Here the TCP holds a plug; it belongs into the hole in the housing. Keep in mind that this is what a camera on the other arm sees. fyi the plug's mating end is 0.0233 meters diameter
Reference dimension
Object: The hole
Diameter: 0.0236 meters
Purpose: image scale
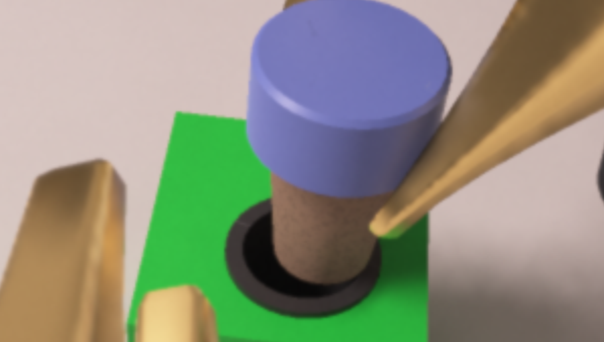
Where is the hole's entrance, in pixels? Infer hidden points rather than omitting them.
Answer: (303, 250)
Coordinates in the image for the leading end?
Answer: (322, 246)
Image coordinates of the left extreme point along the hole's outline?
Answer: (242, 242)
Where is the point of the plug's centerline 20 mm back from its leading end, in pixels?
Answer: (333, 173)
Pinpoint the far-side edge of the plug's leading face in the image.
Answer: (327, 212)
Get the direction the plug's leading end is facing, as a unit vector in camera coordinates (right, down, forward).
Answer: [-0.04, 0.64, 0.76]
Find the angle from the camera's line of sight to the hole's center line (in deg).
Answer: 42 degrees
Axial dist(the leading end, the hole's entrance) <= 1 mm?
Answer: Yes
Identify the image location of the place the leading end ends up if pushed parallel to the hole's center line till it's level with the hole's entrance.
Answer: (322, 247)
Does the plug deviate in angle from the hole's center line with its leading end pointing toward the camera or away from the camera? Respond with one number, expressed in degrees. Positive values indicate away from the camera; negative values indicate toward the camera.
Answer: 0
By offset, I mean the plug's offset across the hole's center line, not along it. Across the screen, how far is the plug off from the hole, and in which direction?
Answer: 3 mm to the right
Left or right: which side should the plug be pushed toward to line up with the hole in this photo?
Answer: left
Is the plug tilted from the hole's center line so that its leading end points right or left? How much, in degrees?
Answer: 0 degrees
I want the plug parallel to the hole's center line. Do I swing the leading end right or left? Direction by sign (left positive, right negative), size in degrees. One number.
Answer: 0
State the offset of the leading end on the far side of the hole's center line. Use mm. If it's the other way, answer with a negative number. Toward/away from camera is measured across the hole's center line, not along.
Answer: 2
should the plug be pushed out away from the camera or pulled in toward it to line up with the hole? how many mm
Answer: pulled in toward the camera, 2 mm
